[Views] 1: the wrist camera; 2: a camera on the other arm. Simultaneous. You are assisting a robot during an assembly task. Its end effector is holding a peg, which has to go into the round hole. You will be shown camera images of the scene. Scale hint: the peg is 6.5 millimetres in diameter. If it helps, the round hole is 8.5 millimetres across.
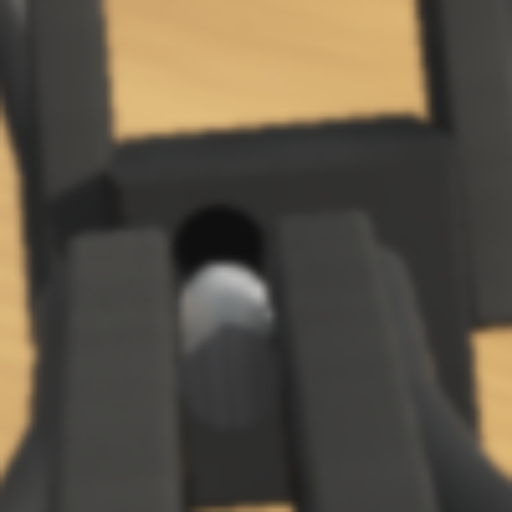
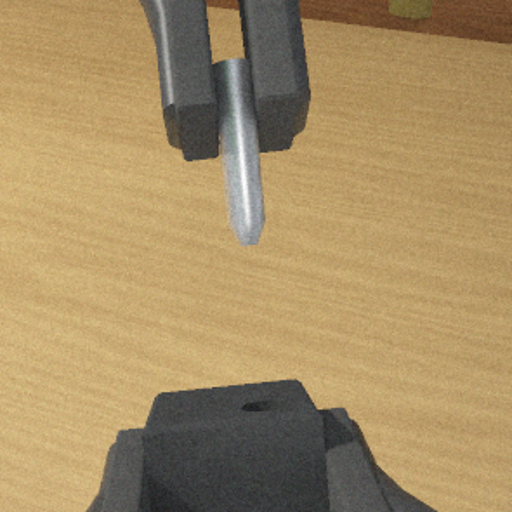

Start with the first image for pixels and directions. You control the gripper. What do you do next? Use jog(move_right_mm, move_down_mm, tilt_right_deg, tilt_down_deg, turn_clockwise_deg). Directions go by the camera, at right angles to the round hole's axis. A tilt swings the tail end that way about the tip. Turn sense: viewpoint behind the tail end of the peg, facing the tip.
jog(0.0, 0.1, 0, 0, 0)
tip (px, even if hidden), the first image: (223, 301)
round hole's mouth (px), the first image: (219, 253)
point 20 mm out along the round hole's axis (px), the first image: (222, 286)
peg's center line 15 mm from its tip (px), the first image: (226, 335)
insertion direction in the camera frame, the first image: [0.02, -0.02, 1.00]
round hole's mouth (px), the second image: (264, 405)
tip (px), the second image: (249, 245)
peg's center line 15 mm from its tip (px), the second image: (240, 156)
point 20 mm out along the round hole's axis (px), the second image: (253, 294)
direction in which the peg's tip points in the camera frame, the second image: [0.11, 0.98, 0.17]
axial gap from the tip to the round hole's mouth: 28.5 mm
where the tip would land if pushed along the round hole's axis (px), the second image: (264, 405)
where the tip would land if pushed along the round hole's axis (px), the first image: (218, 252)
